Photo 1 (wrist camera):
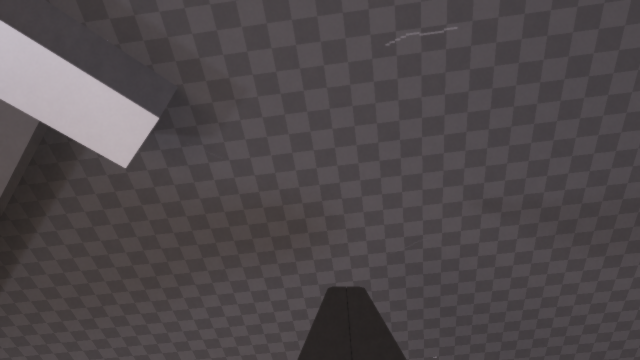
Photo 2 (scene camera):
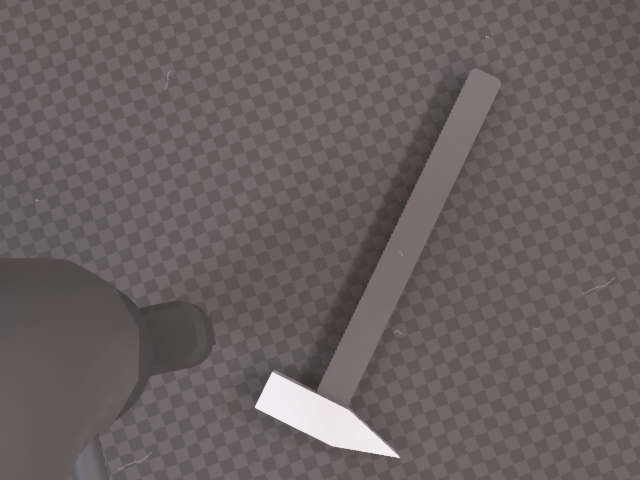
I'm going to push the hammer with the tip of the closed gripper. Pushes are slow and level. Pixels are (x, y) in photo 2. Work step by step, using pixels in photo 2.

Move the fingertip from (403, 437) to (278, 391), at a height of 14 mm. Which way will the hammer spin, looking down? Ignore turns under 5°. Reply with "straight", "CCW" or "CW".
Center of mass: (331, 388)
Looking along the push, its line passes 13 mm left of the center of mass.
Pushing on the left turns it clockwise.
Answer: CW
